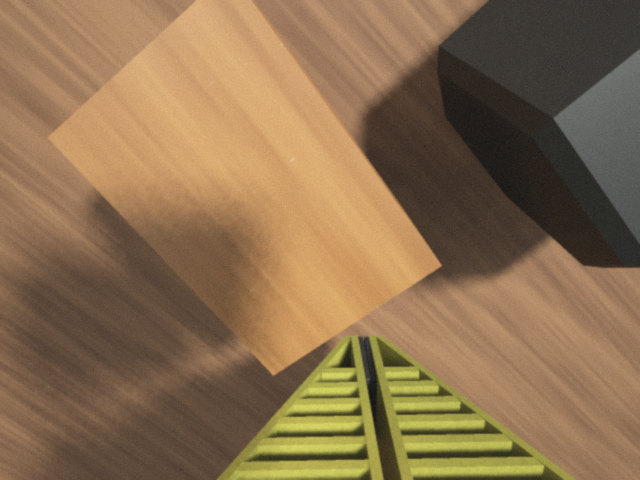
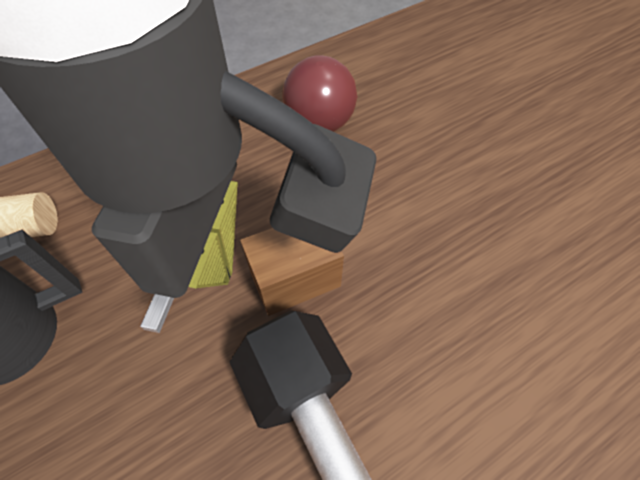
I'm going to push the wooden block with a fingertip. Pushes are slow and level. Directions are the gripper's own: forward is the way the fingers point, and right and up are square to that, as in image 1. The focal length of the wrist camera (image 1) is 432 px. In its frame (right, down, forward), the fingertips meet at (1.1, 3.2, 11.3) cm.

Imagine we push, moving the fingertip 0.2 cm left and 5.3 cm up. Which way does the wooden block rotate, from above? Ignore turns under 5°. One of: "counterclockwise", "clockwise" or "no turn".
counterclockwise

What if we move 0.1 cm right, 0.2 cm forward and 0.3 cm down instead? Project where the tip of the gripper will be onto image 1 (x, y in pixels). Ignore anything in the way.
(365, 367)

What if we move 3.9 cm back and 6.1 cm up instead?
(397, 149)
